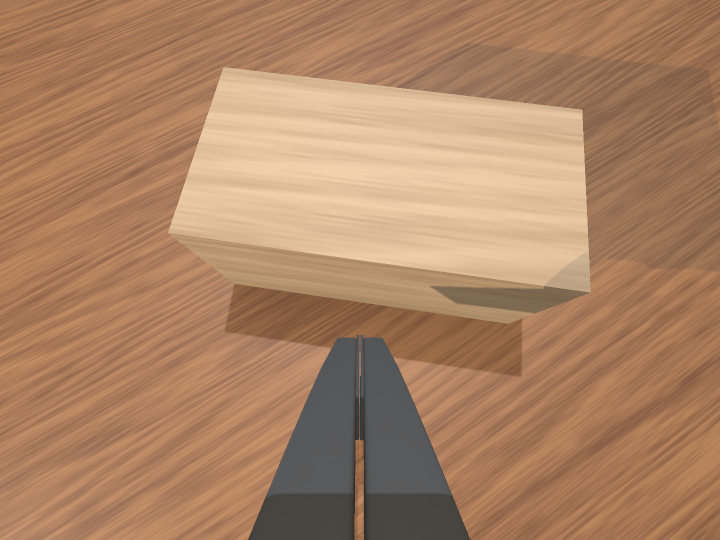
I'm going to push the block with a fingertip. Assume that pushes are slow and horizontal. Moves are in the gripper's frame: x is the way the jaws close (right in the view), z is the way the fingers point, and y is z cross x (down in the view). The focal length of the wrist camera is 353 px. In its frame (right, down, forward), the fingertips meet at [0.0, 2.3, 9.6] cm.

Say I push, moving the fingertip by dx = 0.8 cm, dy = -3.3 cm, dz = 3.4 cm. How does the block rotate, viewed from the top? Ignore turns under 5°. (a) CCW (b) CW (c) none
c

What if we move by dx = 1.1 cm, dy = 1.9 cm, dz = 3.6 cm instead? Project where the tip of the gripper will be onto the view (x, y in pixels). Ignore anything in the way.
[387, 327]

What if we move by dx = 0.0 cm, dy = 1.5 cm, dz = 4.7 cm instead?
[360, 302]

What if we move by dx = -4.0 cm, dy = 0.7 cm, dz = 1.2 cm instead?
[230, 345]

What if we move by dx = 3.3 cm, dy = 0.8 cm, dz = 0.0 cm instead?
[475, 377]

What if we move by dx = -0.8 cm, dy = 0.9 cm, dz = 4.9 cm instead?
[339, 287]

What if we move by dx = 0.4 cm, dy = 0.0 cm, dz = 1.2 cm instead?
[374, 327]

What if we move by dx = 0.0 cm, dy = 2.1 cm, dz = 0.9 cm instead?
[359, 384]
